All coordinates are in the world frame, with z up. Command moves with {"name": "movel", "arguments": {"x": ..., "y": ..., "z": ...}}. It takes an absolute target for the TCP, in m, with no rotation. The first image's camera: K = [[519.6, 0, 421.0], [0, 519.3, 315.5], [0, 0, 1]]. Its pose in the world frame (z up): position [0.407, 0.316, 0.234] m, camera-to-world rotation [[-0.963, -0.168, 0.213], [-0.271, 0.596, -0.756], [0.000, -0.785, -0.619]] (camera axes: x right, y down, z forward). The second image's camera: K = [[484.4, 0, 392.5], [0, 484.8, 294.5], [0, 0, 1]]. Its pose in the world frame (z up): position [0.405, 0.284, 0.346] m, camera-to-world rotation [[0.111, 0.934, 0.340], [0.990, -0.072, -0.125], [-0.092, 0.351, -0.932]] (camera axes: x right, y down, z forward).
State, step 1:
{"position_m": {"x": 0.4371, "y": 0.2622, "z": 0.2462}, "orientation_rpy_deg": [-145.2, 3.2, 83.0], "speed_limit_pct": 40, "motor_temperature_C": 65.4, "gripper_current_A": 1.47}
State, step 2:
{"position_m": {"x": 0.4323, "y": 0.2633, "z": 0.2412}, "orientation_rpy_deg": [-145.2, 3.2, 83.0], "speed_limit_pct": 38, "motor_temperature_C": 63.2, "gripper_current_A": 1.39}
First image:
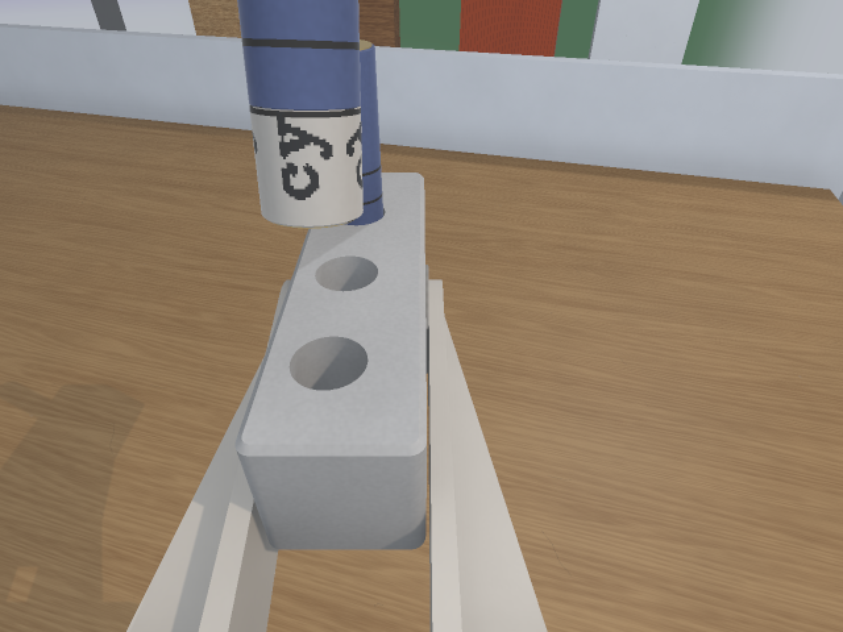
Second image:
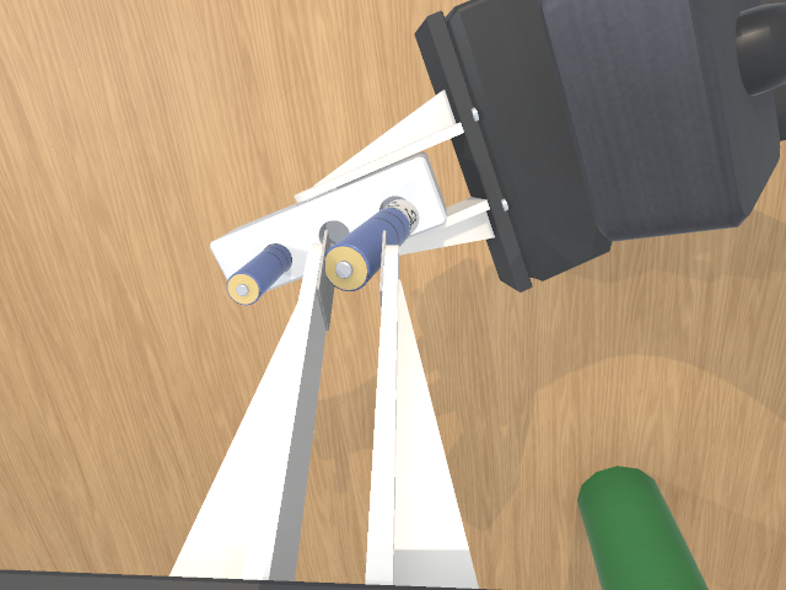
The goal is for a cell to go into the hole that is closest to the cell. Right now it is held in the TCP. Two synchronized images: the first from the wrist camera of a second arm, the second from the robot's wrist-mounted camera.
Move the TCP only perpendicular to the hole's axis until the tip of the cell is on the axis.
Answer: {"name": "movel", "arguments": {"x": 0.4355, "y": 0.2590, "z": 0.2412}}
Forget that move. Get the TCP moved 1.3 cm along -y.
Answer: {"name": "movel", "arguments": {"x": 0.4323, "y": 0.2503, "z": 0.2412}}
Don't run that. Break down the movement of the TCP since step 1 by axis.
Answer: {"x": -0.0048, "y": 0.0011, "z": -0.0050}
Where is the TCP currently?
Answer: {"x": 0.4323, "y": 0.2633, "z": 0.2412}
